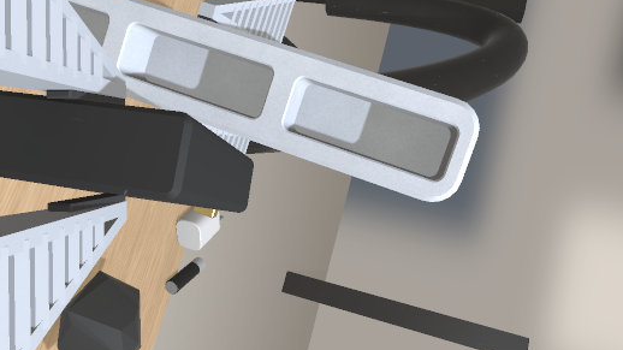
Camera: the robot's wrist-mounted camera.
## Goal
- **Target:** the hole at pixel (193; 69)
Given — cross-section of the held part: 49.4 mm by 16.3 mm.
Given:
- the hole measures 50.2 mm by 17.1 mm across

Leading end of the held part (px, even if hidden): [170, 175]
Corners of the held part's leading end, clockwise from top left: [101, 142], [251, 162], [243, 209], [92, 187]
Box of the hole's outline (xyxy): [116, 21, 274, 120]
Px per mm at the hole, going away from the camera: 3.0
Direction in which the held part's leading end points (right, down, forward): [0.10, 0.15, 0.98]
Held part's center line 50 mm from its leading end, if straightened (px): [55, 190]
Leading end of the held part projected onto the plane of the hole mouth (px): [185, 173]
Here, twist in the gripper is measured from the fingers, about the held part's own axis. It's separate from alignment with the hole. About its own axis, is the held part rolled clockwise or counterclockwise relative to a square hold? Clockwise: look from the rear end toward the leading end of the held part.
Clockwise
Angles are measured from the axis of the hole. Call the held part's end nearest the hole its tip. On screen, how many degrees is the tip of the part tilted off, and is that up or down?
11°, down
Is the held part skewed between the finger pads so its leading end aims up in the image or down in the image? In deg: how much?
Down, 10°
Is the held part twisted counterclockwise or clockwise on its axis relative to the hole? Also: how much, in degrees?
Counterclockwise, 12°
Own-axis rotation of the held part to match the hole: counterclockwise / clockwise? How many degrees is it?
Clockwise, 12°
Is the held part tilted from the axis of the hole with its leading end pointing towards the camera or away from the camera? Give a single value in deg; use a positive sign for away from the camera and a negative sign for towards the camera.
3
